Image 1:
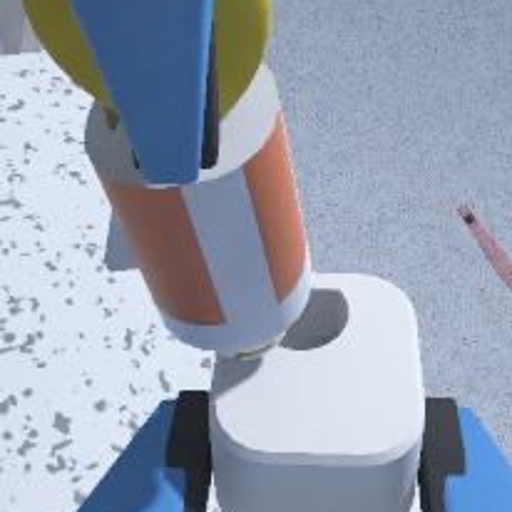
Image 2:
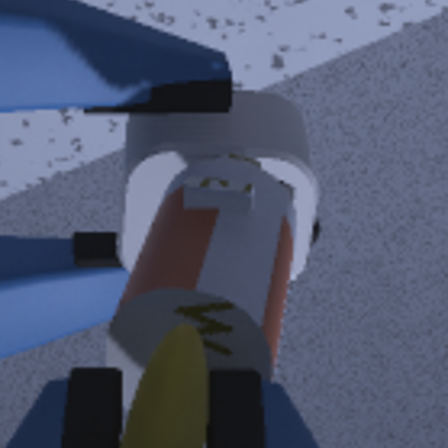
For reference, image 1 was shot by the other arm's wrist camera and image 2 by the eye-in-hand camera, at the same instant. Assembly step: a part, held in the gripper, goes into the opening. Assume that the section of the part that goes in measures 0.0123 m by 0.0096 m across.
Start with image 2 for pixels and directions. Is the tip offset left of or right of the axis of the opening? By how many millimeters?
left, 3.6 mm
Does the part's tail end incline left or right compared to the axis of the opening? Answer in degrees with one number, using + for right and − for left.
-10
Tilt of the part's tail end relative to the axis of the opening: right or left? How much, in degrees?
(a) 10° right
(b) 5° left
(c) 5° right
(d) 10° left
d
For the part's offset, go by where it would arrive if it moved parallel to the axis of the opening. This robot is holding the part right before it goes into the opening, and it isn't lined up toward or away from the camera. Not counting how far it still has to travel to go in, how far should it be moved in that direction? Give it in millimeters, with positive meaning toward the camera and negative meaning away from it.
-8.2 mm
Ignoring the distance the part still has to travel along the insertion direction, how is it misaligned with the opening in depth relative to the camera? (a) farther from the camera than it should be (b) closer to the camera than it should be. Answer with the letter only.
b
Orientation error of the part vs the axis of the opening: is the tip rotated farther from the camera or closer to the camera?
farther
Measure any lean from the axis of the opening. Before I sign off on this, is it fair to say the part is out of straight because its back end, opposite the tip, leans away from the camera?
No
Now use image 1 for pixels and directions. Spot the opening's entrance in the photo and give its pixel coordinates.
(301, 310)
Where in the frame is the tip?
(247, 320)
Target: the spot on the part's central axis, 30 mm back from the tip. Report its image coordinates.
(206, 189)
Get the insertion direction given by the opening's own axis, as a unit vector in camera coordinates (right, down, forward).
[-0.02, 0.86, 0.52]
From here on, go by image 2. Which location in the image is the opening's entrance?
(263, 214)
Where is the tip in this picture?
(238, 187)
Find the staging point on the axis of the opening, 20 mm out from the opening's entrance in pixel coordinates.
(273, 301)
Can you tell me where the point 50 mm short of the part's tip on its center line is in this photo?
(177, 403)
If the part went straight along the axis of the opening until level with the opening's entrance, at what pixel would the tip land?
(237, 174)
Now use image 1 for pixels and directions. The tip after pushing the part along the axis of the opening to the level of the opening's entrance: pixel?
(248, 337)
